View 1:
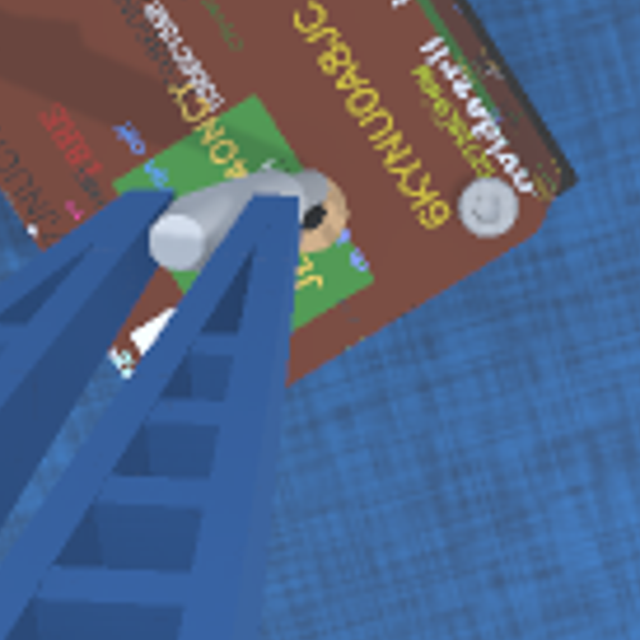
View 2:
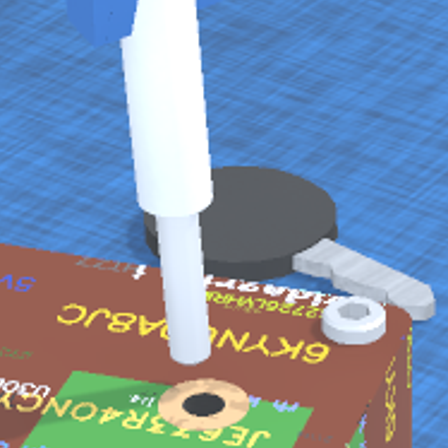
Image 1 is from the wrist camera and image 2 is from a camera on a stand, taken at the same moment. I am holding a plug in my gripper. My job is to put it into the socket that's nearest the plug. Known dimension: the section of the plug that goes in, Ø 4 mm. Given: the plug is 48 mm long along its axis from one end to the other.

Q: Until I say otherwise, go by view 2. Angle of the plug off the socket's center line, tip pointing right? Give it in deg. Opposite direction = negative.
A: +2
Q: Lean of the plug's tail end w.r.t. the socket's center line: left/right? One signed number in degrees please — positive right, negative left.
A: -2
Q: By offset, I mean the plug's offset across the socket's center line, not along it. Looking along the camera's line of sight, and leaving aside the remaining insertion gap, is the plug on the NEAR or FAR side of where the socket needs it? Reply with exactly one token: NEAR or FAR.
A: FAR
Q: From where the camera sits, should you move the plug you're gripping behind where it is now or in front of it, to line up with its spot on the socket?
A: In front
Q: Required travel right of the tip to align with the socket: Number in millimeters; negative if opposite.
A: +1.0
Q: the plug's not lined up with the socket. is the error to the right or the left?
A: to the left
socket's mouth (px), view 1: (307, 212)
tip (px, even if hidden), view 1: (312, 187)
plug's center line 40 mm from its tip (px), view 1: (206, 230)
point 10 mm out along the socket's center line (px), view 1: (288, 224)
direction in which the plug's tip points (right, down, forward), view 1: [0.02, -0.08, 1.00]
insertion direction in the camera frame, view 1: [-0.01, -0.10, 0.99]
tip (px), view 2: (191, 357)
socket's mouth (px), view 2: (203, 404)
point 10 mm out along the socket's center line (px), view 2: (199, 318)
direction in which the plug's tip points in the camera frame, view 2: [-0.03, 0.80, 0.60]
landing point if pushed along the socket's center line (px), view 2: (192, 386)
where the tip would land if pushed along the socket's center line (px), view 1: (318, 183)
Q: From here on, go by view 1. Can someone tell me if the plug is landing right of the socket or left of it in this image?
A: It's landing right of it.
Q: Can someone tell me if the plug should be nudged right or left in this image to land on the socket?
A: It should be nudged left.
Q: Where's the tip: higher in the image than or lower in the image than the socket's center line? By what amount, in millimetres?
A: higher, 3.3 mm
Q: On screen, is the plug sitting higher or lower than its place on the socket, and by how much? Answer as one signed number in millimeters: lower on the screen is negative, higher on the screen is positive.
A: +3.3 mm
